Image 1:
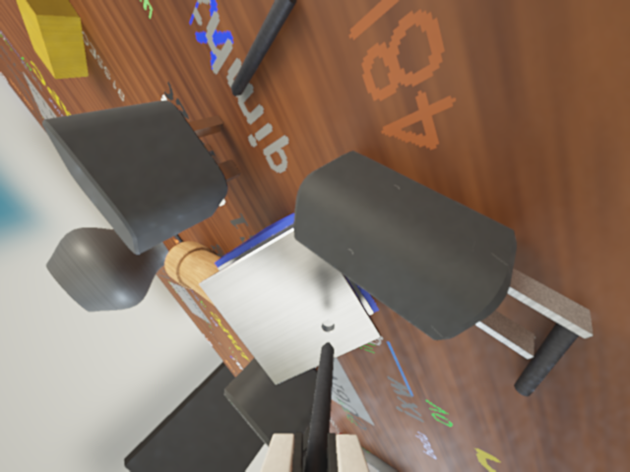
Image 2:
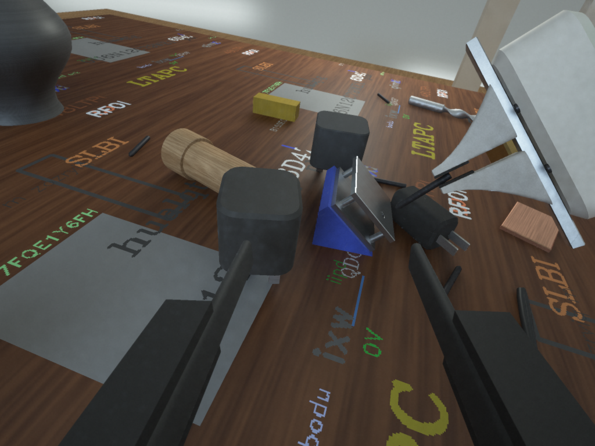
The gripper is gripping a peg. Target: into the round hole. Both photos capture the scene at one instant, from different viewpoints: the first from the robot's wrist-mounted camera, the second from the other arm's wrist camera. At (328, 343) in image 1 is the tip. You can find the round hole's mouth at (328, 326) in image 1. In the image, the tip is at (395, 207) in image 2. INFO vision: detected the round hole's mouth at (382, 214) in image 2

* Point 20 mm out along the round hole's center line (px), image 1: (328, 371)
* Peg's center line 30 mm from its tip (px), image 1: (317, 452)
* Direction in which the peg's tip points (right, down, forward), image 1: [0.12, -0.28, 0.95]
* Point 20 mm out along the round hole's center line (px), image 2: (409, 200)
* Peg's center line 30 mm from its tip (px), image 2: (437, 182)
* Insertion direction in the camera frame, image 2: [-0.75, 0.43, 0.50]
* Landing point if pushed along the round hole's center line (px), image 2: (382, 214)
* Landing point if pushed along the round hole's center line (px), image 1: (328, 324)
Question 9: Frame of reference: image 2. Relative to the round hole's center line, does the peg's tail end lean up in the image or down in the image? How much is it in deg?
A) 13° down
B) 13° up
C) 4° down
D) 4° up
D
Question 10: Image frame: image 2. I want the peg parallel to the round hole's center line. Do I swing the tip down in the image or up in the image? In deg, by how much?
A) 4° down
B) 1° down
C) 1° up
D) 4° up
D
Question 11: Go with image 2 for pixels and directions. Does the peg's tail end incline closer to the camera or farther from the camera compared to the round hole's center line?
Closer
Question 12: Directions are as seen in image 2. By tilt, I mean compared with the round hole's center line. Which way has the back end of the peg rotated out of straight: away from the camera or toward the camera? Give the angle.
Toward the camera, 2°
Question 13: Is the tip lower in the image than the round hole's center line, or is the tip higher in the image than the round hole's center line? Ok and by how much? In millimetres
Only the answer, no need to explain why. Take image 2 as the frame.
0 mm
